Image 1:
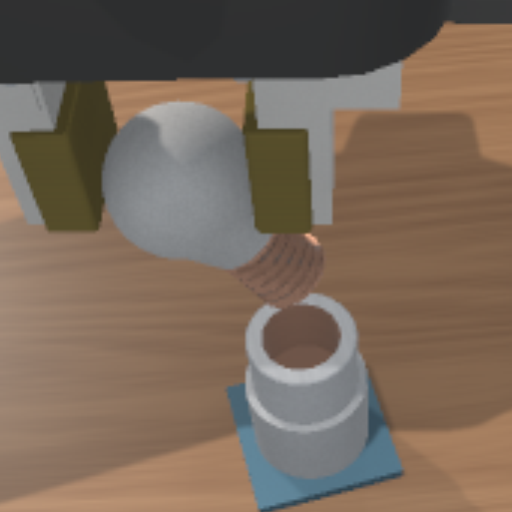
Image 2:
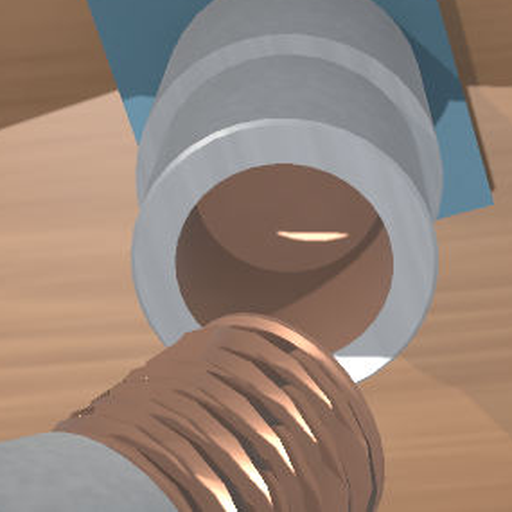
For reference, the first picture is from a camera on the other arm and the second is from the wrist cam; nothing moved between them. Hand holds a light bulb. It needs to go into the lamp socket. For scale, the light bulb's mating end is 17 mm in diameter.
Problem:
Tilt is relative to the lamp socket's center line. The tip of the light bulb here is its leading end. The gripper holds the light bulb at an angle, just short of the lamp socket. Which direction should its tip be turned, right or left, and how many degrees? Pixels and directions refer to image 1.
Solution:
Left, 33 degrees

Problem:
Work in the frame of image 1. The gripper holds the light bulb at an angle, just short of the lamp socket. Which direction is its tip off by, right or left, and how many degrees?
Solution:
Right, 33 degrees
